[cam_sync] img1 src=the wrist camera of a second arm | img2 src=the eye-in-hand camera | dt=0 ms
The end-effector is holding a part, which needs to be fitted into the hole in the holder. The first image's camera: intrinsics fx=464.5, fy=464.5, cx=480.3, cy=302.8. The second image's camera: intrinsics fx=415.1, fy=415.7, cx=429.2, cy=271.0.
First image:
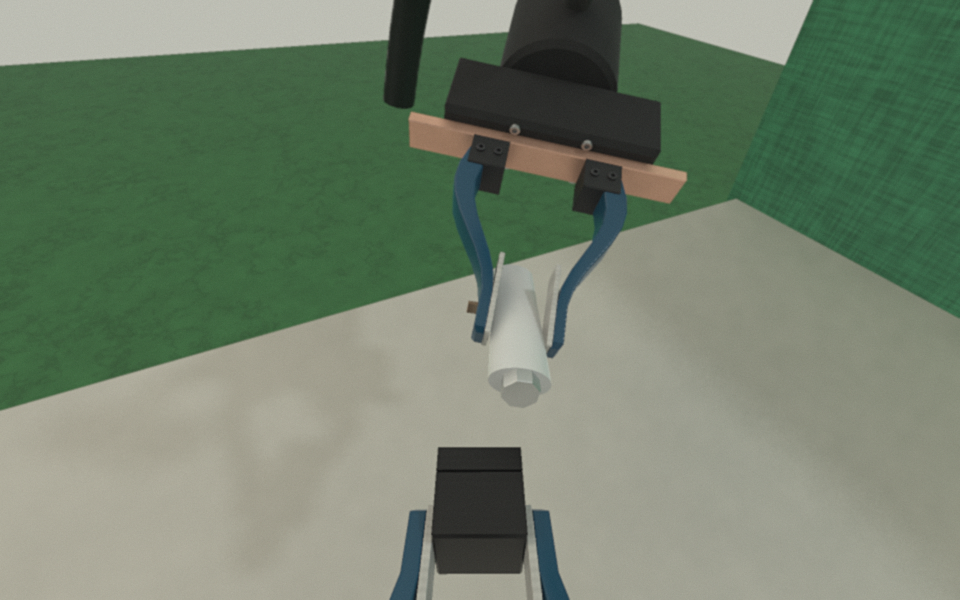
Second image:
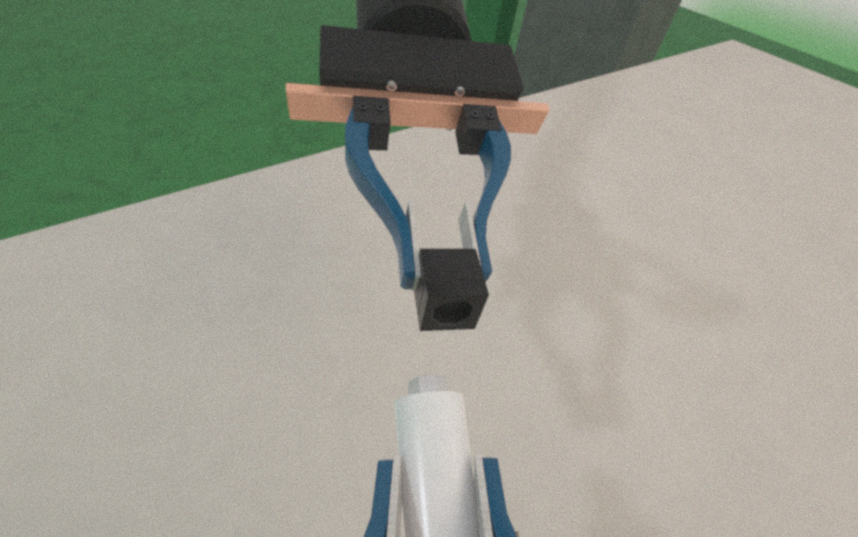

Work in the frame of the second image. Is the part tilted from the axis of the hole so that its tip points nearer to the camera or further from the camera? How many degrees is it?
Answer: Nearer, 4 degrees
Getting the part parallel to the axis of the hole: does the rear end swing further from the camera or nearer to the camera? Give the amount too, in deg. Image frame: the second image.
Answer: Nearer, 4 degrees
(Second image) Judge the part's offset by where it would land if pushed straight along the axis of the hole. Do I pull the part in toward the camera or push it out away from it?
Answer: Push it out away from the camera, 3.7 mm.
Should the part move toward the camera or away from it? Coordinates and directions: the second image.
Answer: away
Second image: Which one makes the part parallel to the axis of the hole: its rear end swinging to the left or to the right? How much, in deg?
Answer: Right, 3 degrees
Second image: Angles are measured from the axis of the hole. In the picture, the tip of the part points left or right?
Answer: right
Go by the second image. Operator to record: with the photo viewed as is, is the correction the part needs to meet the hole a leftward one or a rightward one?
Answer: Rightward
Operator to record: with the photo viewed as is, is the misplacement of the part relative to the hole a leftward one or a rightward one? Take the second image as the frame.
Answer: Leftward
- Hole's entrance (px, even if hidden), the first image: (479, 469)
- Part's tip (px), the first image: (520, 394)
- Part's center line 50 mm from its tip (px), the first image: (514, 307)
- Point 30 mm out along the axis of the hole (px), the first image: (479, 388)
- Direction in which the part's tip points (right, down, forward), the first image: [-0.02, 0.58, -0.82]
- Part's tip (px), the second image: (427, 382)
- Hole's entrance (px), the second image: (453, 313)
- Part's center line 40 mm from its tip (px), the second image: (441, 522)
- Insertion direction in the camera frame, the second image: [-0.14, -0.76, 0.64]
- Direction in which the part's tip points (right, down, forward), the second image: [-0.10, -0.81, 0.58]
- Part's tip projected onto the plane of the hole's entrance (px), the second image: (417, 314)
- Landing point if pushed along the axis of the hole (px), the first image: (527, 469)
